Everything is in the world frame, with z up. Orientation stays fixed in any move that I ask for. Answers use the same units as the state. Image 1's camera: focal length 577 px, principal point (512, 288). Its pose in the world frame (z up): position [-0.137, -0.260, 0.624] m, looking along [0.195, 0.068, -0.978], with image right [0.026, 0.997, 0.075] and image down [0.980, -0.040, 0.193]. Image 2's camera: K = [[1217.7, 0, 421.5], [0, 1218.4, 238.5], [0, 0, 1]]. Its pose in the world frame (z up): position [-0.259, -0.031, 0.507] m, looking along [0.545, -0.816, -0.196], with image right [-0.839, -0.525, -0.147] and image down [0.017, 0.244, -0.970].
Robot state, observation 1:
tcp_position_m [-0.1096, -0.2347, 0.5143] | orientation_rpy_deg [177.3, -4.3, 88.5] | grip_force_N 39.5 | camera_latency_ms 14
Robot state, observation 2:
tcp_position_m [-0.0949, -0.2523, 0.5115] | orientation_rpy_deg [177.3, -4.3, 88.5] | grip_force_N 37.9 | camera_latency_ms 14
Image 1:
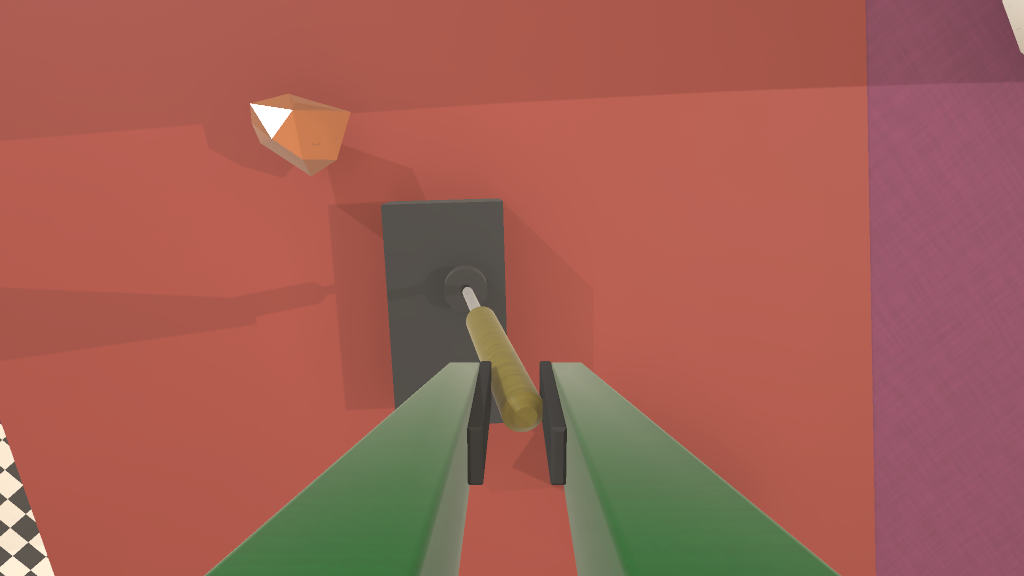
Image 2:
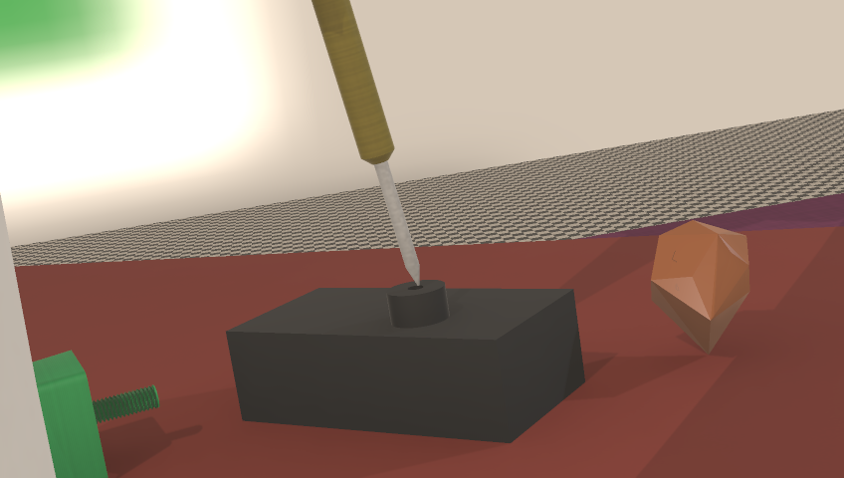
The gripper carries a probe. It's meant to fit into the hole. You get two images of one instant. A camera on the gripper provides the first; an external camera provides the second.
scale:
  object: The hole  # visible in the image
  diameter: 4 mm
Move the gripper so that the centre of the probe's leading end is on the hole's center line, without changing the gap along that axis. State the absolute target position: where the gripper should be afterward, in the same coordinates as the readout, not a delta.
[-0.0939, -0.2524, 0.5115]
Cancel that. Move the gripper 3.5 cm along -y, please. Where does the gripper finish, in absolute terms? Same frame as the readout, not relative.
[-0.0949, -0.2873, 0.5115]
